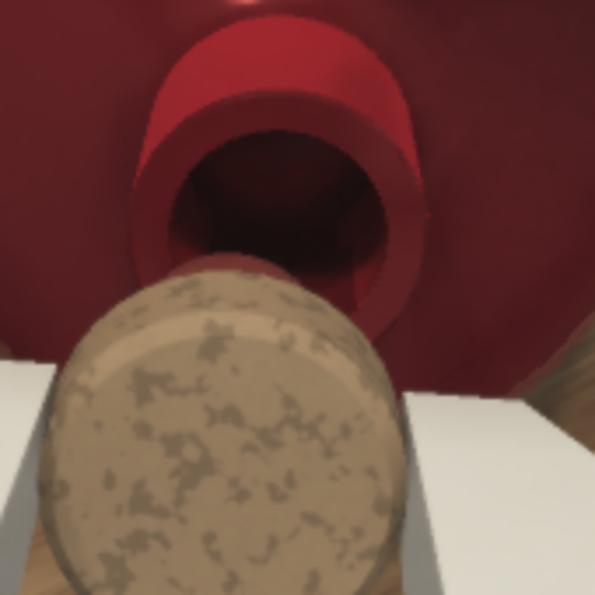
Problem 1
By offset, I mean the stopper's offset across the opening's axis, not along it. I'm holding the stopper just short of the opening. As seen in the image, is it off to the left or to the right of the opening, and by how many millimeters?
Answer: To the left, 2.9 mm
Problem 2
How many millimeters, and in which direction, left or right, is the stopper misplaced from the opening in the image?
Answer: 2.9 mm, left
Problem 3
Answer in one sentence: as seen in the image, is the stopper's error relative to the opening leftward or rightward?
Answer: Its error is leftward.
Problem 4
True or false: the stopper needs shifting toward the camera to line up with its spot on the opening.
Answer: True
